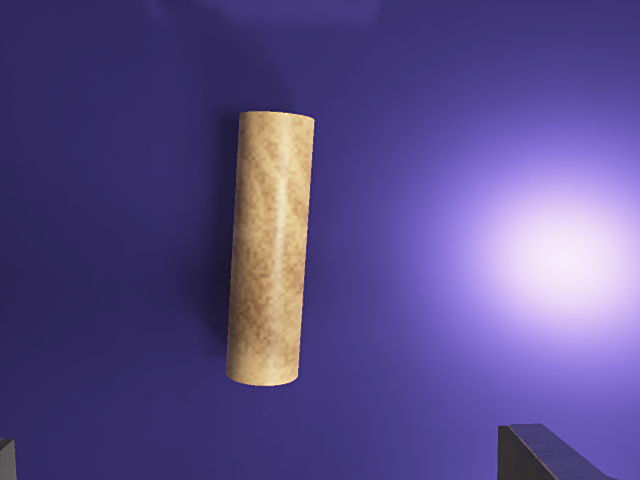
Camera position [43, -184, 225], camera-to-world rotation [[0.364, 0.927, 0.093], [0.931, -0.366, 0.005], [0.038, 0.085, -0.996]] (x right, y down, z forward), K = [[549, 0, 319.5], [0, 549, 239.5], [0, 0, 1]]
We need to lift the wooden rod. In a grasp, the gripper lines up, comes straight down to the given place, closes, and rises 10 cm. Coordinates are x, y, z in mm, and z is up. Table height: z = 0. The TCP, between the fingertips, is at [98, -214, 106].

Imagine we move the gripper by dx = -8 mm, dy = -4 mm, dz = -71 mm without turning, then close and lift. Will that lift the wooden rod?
No

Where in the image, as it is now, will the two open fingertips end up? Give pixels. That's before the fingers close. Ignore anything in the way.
[100, 356] and [406, 350]
